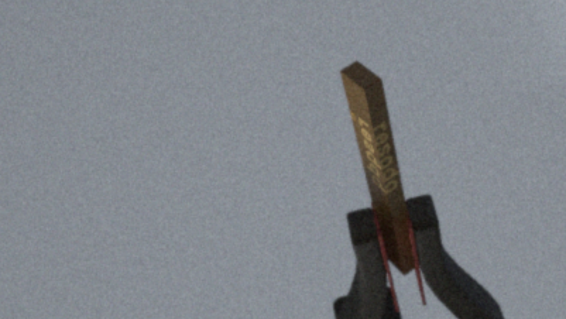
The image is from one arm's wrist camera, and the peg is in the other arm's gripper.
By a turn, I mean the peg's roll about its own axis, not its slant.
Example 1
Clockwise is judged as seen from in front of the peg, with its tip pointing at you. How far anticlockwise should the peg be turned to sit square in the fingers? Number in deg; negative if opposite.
-28

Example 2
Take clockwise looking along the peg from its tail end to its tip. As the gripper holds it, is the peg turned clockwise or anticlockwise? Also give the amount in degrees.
28° clockwise
